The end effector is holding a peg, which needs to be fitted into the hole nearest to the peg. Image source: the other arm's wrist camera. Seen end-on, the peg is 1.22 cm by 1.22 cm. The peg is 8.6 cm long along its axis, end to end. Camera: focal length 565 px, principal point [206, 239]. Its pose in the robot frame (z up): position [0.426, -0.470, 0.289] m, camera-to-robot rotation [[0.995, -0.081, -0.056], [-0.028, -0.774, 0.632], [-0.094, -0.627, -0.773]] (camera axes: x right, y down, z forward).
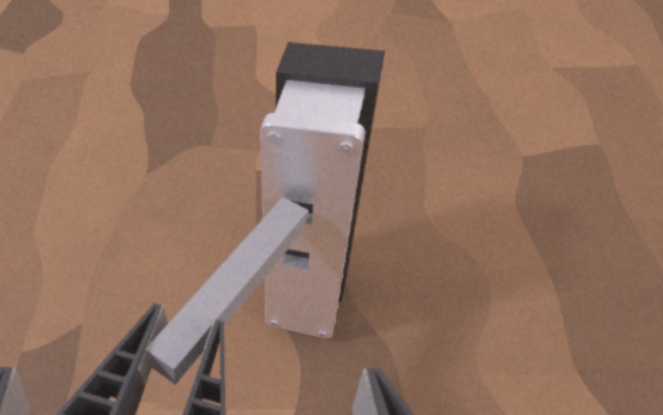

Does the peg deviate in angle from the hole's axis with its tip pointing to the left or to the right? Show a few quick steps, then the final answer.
Tip at [293, 213]
50 mm back along its center line: [223, 294]
If it were straight, that would be at [263, 314]
The difference has a component of 44.6 px to the left
At about 2.74 px/mm, that's 44.6 / 2.74 = 16.3 mm
Its back end leans asin(16.3 / 50) = 19° that way, so its tip points to the right
So: Right
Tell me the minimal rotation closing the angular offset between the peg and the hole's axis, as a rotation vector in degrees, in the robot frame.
[3, -1, 19]
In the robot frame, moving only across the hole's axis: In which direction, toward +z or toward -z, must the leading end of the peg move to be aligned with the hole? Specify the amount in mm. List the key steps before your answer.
Move to the right ≈ 1.3 mm, along [0.93, -0.33, -0.16]
Move further from the camera ≈ 4.4 mm, along [-0.15, 0.05, -0.99]
z: 1.3 × -0.16 + 4.4 × -0.99 = -4.6 mm
So: -z, 4.6 mm
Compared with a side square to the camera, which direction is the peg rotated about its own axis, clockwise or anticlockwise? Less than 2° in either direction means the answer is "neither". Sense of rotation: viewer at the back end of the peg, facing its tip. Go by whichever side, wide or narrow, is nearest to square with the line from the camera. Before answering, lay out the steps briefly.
Across its tip, its midline runs from [281, 207] to [306, 220]
Square to the camera, that would run from [282, 204] to [304, 223]
So it's rolled about 20° anticlockwise
So: Anticlockwise
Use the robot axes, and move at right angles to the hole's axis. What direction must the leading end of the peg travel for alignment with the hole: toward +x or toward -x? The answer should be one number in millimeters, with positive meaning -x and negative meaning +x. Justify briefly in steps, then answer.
Move to the right ≈ 1.3 mm, along [0.93, -0.33, -0.16]
Move further from the camera ≈ 4.4 mm, along [-0.15, 0.05, -0.99]
x: 1.3 × 0.93 + 4.4 × -0.15 = 0.5 mm
So: -0.5
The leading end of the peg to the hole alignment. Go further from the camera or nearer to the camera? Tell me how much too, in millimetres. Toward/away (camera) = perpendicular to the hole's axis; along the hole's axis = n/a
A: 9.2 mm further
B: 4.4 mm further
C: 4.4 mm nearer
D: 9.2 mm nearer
B
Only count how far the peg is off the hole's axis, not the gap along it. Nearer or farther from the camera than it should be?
nearer
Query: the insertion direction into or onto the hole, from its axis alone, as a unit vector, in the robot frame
[0.33, 0.94, 0.00]
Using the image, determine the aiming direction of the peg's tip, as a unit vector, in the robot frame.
[0.62, 0.78, -0.05]
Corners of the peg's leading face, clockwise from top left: [282, 197], [308, 210], [304, 229], [279, 216]
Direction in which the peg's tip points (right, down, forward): [0.60, -0.63, 0.50]
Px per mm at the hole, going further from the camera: 1.5
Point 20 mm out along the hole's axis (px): [286, 248]
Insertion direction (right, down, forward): [0.30, -0.76, 0.58]
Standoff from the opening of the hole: 4.9 mm
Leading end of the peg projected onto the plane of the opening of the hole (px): [296, 204]
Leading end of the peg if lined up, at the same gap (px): [294, 220]
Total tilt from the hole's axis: 19°
